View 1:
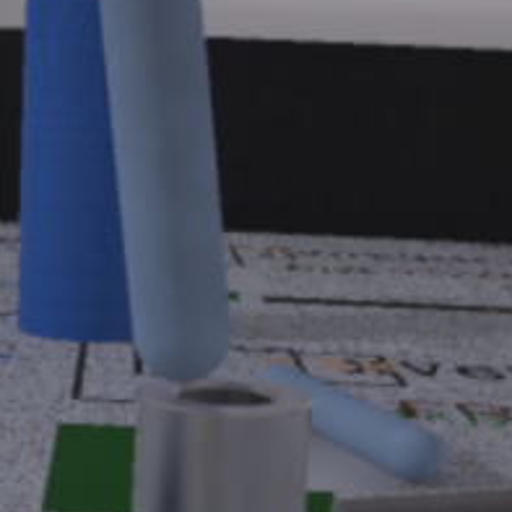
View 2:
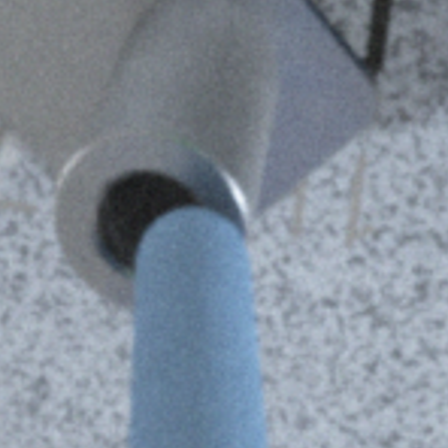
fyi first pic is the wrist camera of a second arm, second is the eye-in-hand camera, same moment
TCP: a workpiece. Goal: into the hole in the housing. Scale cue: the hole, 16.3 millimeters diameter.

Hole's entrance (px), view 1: (225, 393)
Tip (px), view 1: (186, 380)
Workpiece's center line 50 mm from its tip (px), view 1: (157, 73)
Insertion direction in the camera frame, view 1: [-0.04, 0.98, 0.18]
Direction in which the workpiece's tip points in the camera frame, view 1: [0.10, 0.98, 0.17]
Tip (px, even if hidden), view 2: (192, 239)
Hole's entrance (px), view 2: (150, 230)
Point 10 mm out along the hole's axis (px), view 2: (139, 264)
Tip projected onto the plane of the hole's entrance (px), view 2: (194, 233)
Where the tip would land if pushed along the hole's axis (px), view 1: (186, 391)

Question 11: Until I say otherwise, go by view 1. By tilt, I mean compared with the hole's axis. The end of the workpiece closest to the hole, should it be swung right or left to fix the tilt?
It should be swung left.

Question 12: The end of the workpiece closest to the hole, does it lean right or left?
It leans right.
